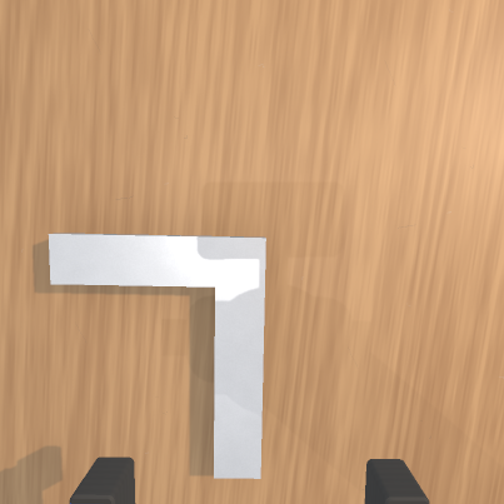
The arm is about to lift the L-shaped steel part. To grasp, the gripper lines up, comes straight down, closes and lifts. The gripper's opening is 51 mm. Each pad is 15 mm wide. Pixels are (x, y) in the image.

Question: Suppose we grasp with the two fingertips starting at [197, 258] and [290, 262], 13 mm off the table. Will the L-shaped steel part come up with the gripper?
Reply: No
